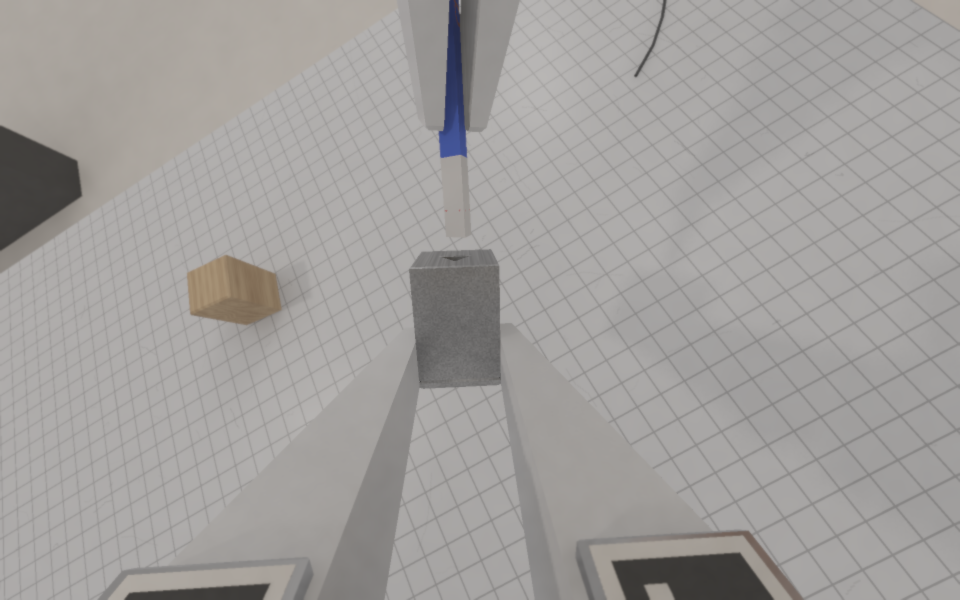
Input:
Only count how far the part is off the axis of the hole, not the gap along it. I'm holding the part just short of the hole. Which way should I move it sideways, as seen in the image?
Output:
Left.
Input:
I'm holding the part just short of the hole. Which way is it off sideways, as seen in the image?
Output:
Right.
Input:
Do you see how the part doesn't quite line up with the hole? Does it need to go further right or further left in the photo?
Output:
It needs to go further left.
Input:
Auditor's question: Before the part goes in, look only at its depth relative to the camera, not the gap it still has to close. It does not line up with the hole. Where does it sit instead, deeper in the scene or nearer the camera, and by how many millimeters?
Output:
Deeper in the scene, 4.7 mm
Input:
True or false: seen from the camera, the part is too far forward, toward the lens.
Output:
False
